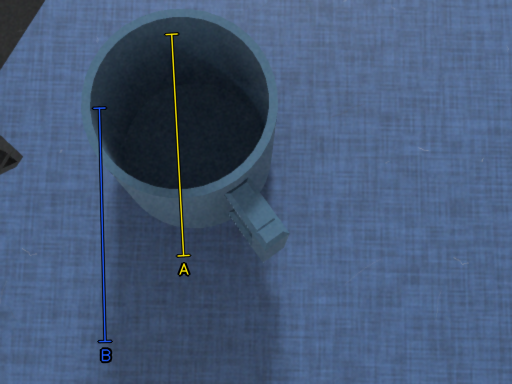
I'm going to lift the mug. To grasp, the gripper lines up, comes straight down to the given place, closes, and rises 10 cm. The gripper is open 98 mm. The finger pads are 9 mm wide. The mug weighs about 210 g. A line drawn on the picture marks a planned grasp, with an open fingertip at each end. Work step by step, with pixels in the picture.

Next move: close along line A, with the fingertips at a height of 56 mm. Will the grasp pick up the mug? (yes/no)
Open fingertips: (171, 34) and (183, 255)
Way in: clear.
The fingers overlap it by 32 mm from their tips.
Width at the pads: 76 mm
Once gripped, the pads press on it head-on.
Weight: about 210 g
Center of mass: (197, 144), 10 mm horizontally from the middle of where it's gripped
The pads can hold that.
Answer: yes
